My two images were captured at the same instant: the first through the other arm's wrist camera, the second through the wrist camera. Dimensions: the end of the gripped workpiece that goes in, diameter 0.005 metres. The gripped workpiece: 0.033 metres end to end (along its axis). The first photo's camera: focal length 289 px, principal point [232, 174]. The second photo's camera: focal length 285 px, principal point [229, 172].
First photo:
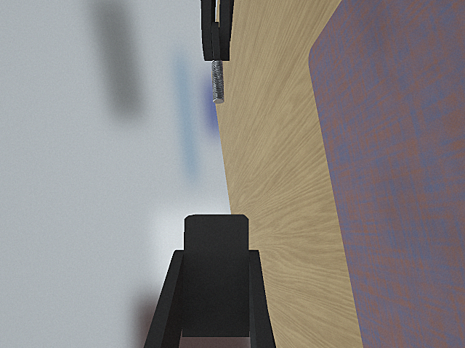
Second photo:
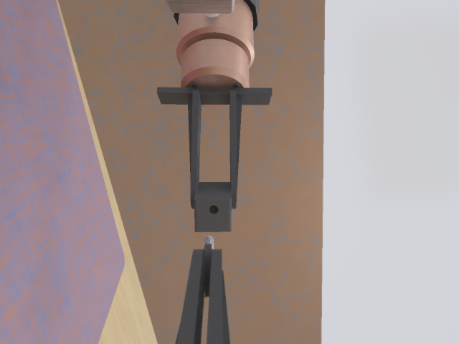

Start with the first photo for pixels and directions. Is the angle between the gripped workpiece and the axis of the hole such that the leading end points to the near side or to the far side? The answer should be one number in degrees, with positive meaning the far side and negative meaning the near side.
-3

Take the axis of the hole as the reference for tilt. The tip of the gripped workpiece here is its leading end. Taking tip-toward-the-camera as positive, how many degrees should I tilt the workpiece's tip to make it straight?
-3 degrees

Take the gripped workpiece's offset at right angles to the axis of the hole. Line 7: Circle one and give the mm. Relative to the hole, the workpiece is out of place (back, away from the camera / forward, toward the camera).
Forward, toward the camera, 1.7 mm

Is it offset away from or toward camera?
Toward

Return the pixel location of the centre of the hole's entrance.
[216, 215]

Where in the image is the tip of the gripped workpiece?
[218, 101]

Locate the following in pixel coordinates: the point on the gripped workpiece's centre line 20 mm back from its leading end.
[217, 58]

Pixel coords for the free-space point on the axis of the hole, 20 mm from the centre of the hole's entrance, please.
[216, 167]

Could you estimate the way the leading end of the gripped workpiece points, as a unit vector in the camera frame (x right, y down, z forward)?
[0.04, 0.99, -0.16]

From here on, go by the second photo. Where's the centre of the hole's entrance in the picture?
[213, 209]

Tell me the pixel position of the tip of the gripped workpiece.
[208, 239]

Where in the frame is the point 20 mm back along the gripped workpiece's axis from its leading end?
[208, 262]

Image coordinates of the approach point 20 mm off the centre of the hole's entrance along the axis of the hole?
[212, 221]

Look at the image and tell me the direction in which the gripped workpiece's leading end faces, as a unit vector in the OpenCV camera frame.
[-0.06, -0.26, 0.96]

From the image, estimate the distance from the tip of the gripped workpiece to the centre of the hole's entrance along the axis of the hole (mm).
48.3

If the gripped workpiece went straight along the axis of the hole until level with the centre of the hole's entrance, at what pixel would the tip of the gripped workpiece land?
[212, 207]

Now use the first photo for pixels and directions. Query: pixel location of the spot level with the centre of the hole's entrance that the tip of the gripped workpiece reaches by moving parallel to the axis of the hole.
[217, 215]
